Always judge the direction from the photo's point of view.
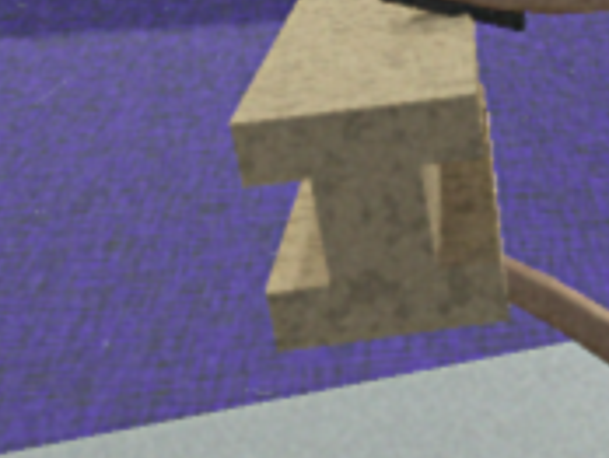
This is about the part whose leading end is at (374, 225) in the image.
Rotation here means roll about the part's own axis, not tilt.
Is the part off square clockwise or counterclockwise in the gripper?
counterclockwise
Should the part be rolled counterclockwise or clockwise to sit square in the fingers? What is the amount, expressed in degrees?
clockwise, 19 degrees
